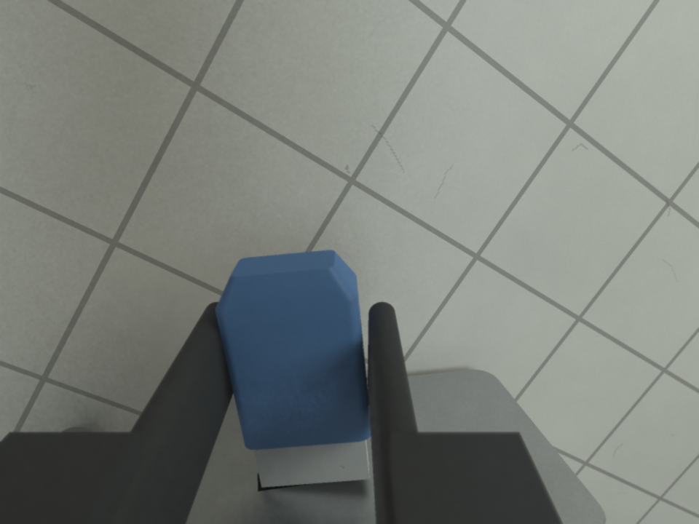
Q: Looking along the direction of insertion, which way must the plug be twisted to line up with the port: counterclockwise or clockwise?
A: counterclockwise
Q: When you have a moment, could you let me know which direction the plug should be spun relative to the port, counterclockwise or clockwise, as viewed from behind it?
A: Counterclockwise
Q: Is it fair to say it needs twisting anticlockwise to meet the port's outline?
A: Yes
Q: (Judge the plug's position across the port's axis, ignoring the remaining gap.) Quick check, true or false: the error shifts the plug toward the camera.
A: True
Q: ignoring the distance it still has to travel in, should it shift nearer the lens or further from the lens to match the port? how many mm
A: further from the lens, 1.6 mm
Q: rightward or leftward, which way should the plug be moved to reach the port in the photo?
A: leftward
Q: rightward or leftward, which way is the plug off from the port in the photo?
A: rightward
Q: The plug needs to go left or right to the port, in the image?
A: Left
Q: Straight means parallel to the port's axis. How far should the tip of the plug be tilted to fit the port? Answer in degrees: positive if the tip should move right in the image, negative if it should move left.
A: -6°
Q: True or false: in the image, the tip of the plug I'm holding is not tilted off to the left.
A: True
